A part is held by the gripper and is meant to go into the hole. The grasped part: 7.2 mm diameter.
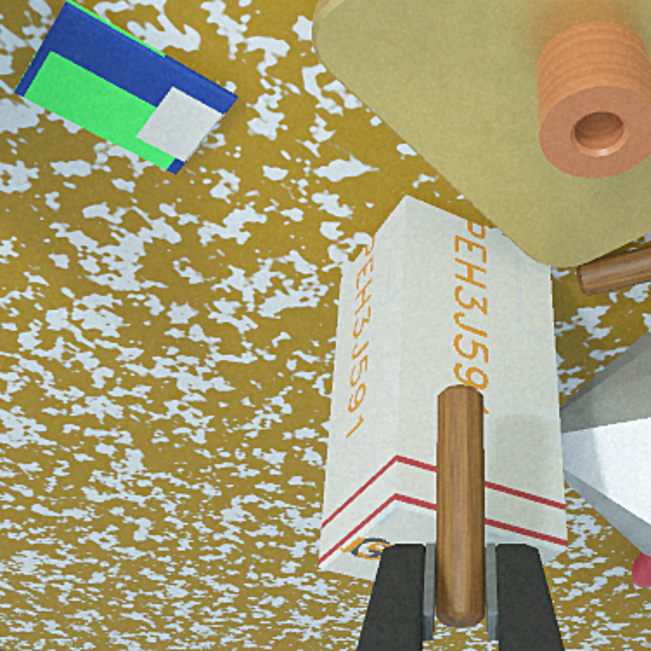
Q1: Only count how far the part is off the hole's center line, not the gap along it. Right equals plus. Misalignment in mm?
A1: -23.3 mm

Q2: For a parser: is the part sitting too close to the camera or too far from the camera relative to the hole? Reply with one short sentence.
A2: It is too far from the camera.

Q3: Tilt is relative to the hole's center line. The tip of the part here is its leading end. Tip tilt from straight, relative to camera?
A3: 11° toward the camera.

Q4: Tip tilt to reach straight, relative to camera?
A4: 11° away from the camera.

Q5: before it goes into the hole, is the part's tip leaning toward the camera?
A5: yes
